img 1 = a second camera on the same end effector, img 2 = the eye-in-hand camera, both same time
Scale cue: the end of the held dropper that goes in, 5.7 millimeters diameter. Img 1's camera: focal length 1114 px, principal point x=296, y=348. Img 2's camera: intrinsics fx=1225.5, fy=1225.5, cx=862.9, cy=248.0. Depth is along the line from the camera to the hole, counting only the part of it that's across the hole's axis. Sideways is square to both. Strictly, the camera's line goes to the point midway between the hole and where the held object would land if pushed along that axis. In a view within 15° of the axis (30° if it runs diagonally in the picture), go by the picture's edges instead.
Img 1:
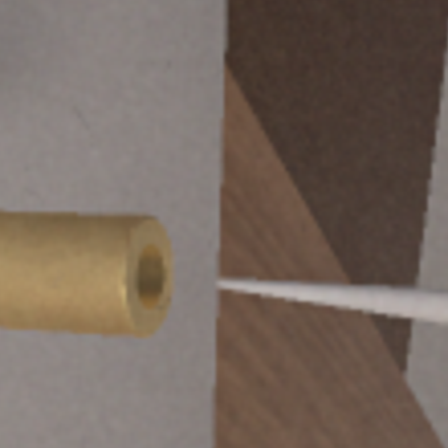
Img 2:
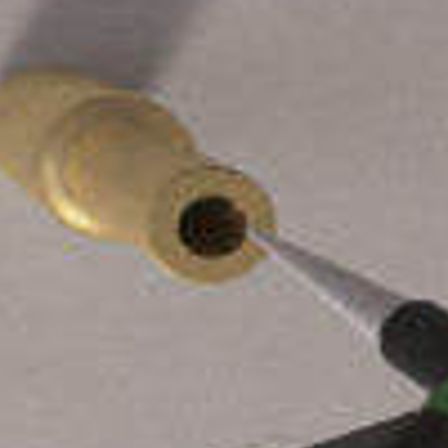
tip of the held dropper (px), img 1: x=218, y=282
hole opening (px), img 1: x=150, y=276
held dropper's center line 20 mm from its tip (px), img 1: x=378, y=299
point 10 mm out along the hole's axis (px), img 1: x=227, y=280
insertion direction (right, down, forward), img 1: [-0.95, -0.06, 0.29]
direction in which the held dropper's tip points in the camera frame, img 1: [-0.95, -0.11, 0.29]
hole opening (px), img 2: x=213, y=226
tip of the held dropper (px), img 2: x=250, y=229
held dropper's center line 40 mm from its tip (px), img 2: x=390, y=319
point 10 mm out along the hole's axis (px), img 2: x=237, y=242
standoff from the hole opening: 8 mm
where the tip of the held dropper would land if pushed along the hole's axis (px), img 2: x=230, y=218
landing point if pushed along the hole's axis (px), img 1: x=157, y=280
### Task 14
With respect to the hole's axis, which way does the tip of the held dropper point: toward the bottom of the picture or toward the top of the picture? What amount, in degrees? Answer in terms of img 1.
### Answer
up, 3°
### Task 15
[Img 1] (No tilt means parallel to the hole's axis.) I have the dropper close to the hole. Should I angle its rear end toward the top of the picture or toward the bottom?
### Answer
Top
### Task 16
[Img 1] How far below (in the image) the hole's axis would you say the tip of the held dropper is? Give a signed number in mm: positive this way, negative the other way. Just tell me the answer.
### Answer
0
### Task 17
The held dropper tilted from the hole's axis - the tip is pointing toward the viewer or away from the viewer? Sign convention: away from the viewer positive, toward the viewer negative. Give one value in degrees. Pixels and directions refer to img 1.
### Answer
0
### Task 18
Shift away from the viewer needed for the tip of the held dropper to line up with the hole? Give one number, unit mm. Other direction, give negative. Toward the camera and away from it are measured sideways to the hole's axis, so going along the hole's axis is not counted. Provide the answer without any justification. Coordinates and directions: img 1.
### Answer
-2
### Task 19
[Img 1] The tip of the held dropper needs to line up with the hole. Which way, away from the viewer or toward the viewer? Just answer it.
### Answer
toward
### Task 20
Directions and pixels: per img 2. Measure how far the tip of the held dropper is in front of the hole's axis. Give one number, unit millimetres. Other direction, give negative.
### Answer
-1
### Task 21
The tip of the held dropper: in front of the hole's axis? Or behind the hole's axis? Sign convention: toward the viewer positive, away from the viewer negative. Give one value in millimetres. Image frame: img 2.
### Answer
-1
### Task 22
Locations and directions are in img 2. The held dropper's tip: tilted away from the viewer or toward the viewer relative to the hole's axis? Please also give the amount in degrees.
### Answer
toward, 3°
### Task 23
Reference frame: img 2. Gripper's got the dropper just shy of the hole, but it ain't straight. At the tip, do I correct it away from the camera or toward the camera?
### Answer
Away
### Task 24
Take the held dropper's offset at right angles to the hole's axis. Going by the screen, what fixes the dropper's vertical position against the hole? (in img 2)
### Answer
Bring it lower
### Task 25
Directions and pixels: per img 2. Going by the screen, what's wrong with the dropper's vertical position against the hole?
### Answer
It's high
